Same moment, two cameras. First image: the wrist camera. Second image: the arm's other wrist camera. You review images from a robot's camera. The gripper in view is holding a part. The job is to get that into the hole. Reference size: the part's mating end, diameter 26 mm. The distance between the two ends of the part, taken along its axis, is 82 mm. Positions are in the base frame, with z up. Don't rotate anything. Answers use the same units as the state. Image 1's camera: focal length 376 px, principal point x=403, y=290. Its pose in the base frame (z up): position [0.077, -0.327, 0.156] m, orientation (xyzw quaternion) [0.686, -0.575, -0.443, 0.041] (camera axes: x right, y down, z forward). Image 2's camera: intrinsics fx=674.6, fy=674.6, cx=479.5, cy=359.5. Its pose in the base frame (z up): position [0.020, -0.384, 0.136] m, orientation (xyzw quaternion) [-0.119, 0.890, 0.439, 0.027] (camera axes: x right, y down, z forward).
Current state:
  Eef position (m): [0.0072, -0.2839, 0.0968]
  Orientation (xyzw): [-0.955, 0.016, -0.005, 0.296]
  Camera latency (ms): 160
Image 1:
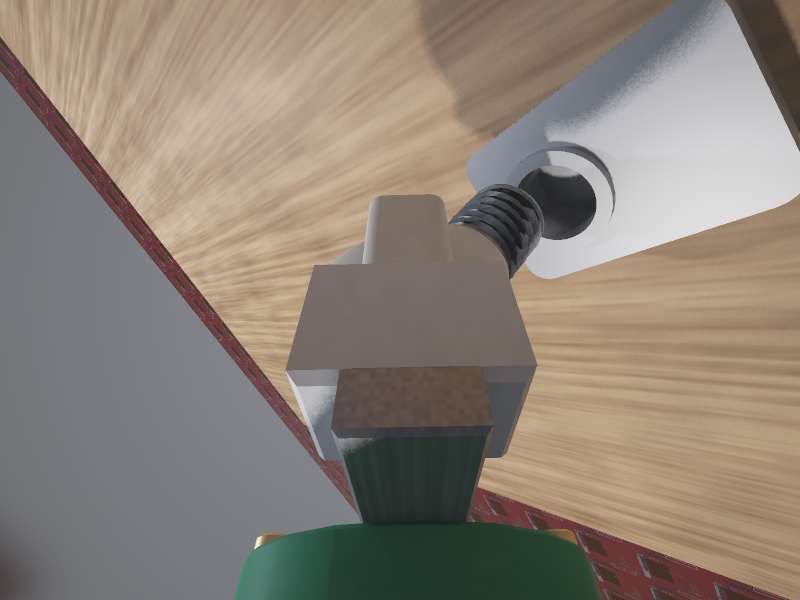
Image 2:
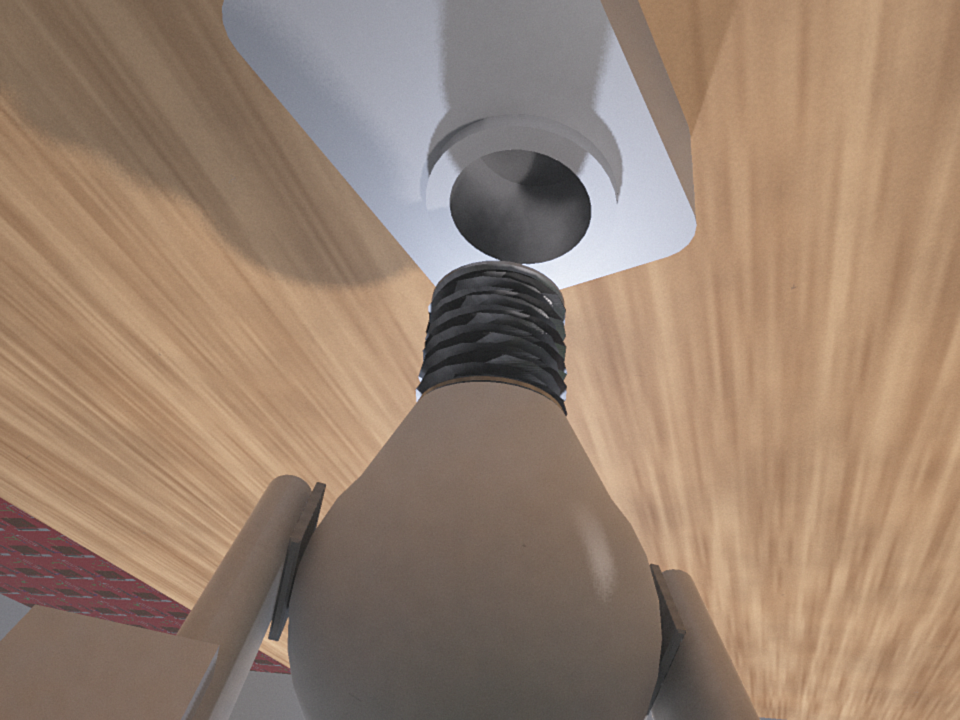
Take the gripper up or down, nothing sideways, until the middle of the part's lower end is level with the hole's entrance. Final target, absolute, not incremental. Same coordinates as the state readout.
[0.0072, -0.2839, 0.0815]
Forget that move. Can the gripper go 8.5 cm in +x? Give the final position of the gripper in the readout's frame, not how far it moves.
[0.0922, -0.2839, 0.0968]
